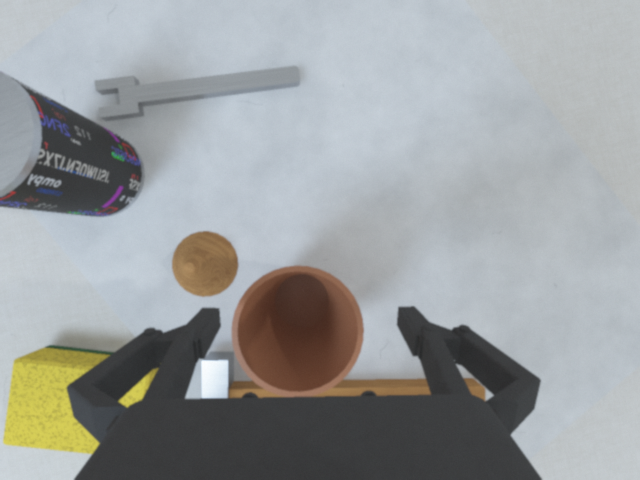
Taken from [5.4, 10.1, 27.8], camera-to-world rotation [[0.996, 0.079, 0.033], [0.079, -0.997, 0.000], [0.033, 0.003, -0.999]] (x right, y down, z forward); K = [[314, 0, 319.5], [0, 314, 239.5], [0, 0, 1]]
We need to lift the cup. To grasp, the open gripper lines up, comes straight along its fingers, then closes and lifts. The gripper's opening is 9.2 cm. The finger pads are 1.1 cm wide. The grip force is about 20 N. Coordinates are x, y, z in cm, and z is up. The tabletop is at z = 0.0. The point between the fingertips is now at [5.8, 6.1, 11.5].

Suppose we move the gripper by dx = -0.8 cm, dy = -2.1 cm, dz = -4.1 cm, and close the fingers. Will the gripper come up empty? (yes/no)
no

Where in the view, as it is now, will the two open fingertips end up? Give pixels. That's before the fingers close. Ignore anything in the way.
[222, 332] and [364, 331]

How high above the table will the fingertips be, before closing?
7.4 cm
